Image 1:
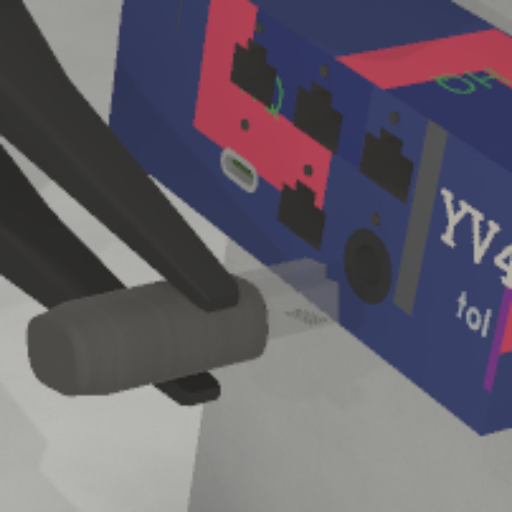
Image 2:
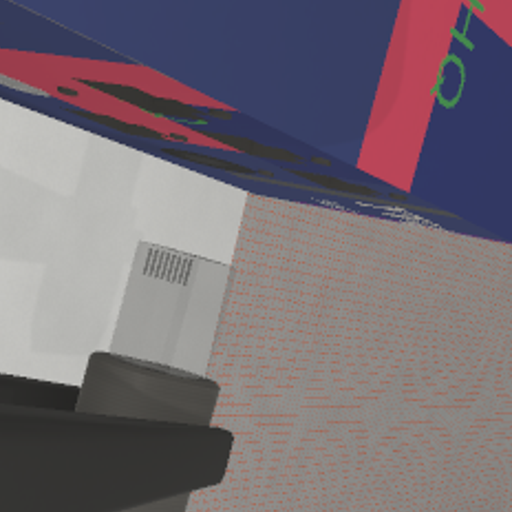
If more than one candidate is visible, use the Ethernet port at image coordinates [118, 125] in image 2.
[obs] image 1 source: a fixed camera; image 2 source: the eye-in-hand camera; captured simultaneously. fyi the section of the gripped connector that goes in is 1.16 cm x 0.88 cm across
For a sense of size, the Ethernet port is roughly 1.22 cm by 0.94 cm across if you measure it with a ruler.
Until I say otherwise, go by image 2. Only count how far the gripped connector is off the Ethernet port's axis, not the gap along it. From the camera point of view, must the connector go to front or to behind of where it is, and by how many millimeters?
To front, 17 mm
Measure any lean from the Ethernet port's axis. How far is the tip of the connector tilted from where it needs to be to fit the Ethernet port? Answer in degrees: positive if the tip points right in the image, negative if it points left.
+2°
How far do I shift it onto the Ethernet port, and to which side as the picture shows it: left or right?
12 mm to the left
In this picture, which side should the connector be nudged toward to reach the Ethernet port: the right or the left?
It should be nudged toward the left.
